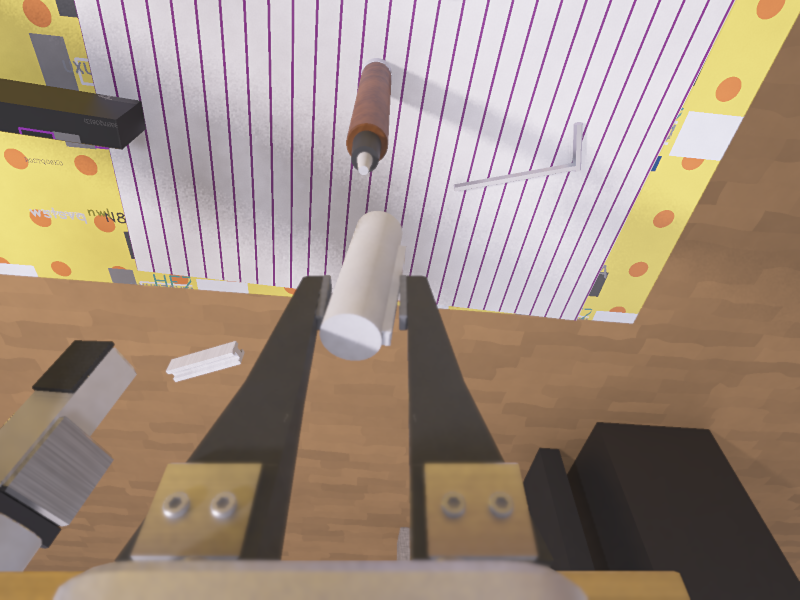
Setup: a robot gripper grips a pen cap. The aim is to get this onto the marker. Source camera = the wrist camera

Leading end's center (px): (379, 231)
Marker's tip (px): (363, 170)
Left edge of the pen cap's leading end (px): (356, 227)
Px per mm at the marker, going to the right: 2.8
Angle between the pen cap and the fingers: 6°
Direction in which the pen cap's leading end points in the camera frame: [0.10, -0.61, 0.79]
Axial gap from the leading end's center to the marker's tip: 19.1 mm
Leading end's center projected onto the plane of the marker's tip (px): (381, 205)

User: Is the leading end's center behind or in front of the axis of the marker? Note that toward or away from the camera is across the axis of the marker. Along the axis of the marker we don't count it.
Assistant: Behind

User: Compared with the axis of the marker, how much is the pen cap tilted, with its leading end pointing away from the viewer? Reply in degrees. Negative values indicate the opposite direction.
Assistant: 0

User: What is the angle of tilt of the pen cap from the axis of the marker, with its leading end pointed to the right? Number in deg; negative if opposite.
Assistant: +6

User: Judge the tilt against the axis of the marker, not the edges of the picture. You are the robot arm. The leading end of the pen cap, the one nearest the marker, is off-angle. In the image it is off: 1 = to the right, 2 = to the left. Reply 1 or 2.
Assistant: 1
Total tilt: 6°
